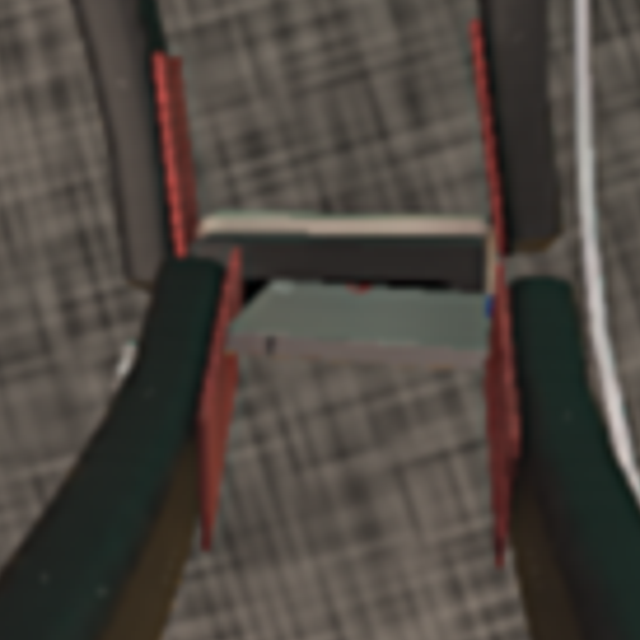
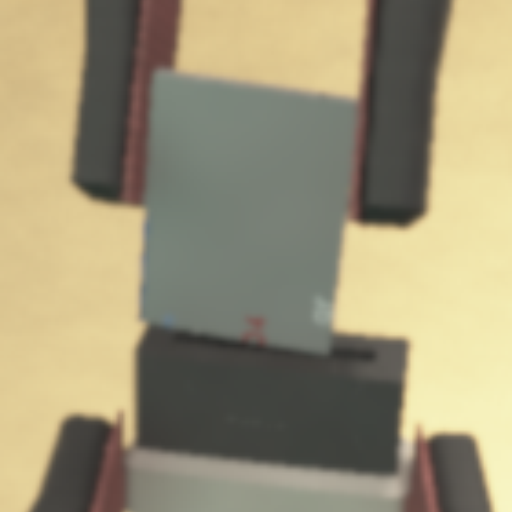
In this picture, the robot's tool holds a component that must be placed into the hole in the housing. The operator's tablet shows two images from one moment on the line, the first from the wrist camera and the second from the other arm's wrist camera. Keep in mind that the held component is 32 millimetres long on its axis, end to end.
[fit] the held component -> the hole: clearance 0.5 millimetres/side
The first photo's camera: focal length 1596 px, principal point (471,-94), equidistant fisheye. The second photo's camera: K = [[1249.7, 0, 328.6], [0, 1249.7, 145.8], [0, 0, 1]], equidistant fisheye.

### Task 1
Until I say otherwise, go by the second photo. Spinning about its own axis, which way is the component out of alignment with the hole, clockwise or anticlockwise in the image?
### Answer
It's out clockwise.

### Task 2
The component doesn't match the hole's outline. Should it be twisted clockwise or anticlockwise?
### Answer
anticlockwise

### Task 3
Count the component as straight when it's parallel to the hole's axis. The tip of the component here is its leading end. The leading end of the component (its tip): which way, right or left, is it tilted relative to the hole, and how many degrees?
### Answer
Left, 3°

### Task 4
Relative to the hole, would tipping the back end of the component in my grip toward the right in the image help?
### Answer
No

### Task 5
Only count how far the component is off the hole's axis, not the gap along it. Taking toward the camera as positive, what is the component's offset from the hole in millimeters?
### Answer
-1 mm

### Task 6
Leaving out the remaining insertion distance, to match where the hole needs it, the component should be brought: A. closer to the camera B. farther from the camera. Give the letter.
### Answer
A

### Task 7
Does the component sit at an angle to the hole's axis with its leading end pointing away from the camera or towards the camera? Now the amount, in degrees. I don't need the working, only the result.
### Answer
towards, 1°
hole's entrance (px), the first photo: (337,293)
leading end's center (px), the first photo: (383,297)
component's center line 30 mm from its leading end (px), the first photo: (356,347)
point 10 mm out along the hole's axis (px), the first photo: (331,305)
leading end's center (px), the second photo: (233,335)
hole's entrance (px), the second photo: (274,346)
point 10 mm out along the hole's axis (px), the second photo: (277,272)
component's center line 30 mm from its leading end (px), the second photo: (255,101)
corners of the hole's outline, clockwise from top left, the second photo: (177,329), (377,350), (375,362), (171,341)
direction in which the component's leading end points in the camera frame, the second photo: [-0.11, 0.94, 0.31]
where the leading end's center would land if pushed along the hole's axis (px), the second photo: (233,341)
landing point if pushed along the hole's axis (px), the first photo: (383,296)

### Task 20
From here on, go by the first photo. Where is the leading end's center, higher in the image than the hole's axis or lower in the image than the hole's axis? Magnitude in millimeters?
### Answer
0 mm

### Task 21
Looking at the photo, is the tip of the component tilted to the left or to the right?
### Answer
To the right.

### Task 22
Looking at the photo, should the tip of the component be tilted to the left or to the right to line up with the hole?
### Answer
To the left.
